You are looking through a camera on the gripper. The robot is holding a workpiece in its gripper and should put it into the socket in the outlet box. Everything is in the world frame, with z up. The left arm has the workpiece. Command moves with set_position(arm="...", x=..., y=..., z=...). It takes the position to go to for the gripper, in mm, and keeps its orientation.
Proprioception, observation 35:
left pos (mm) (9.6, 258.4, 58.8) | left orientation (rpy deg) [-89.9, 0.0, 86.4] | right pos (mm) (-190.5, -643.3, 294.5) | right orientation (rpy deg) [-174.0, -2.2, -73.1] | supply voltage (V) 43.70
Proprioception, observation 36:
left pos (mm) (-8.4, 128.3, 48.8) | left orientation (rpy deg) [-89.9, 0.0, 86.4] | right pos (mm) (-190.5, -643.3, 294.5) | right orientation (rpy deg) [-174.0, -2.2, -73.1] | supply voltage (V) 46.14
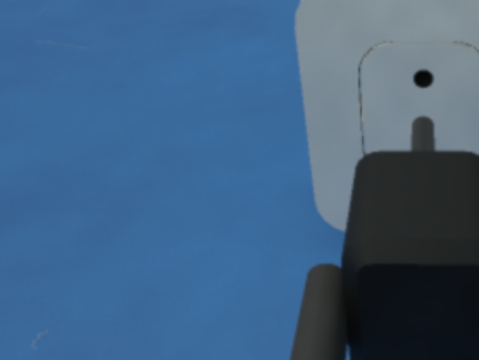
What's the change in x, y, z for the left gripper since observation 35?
(-18.0, -130.1, -10.0)
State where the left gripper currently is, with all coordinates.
(-8.4, 128.3, 48.8)
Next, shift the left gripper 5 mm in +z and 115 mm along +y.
set_position(arm="left", x=-8.4, y=243.3, z=53.8)
